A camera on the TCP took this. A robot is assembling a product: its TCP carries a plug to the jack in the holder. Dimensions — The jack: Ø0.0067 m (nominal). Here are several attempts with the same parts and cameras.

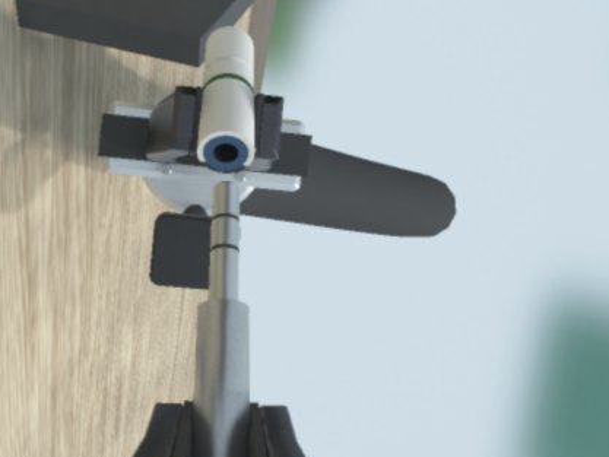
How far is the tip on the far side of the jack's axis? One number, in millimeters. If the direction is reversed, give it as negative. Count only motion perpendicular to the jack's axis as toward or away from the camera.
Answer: -1.4
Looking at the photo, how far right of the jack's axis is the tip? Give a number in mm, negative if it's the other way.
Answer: 0.4
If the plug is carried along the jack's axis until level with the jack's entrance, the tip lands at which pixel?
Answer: [227, 149]

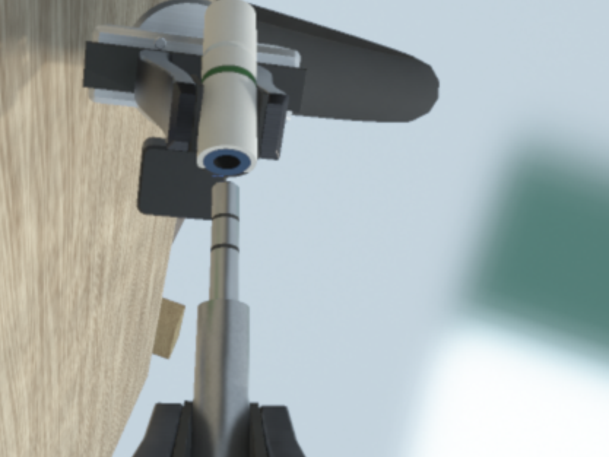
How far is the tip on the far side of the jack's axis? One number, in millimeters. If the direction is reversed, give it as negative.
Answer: 0.0
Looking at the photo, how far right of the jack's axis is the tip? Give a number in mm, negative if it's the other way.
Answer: 0.0
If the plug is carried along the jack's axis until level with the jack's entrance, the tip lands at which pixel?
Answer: [226, 162]
